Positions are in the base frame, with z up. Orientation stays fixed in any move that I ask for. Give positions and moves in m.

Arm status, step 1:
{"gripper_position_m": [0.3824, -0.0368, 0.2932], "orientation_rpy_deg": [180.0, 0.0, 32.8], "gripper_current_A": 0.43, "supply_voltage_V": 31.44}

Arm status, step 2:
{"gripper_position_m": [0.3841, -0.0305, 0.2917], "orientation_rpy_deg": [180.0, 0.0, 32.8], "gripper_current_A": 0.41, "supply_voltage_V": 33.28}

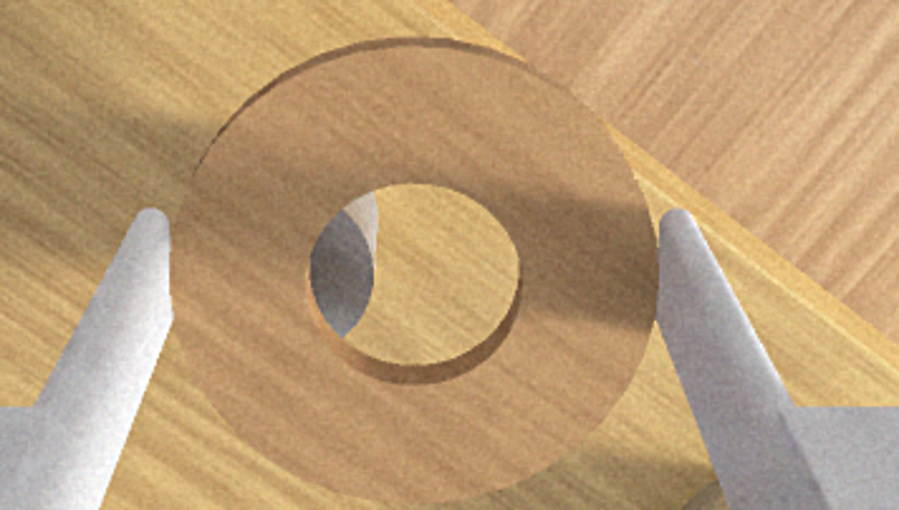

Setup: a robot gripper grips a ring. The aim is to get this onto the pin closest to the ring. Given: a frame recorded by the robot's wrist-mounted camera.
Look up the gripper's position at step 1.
[0.3824, -0.0368, 0.2932]
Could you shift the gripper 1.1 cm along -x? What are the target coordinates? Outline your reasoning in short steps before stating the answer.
Now at [0.3841, -0.0305, 0.2917]
Move by [-0.0110, 0.0000, 0.0000]
x: 0.3841 - 0.0110 = 0.3731
y: -0.0305 + 0.0000 = -0.0305
z: 0.2917 + 0.0000 = 0.2917
Final answer: [0.3731, -0.0305, 0.2917]
